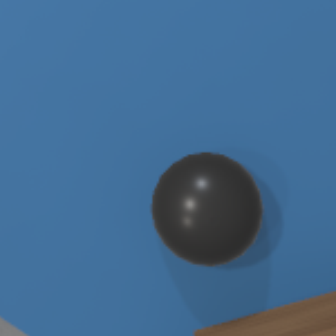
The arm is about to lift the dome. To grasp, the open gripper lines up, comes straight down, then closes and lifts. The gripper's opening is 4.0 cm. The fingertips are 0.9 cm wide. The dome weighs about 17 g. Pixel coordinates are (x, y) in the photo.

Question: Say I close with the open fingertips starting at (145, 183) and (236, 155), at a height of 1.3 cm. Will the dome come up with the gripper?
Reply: No.
